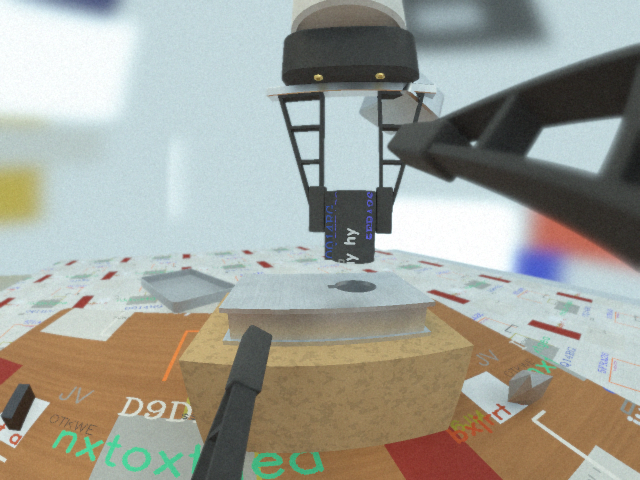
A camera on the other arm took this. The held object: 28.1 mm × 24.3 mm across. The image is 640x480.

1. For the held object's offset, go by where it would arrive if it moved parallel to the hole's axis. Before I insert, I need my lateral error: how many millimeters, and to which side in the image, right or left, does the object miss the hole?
2 mm, left

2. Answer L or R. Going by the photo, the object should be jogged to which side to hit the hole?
R

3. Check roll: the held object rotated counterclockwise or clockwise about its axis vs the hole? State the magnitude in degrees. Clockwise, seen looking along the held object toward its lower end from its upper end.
Clockwise, 15 degrees
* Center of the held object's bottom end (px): (353,259)
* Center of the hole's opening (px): (355,285)
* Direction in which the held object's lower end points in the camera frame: [-0.01, 0.99, 0.12]

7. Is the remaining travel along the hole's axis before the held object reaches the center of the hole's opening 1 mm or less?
No
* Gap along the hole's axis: 15 mm
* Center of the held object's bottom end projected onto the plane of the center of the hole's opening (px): (352,285)
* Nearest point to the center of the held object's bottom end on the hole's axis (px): (356,259)
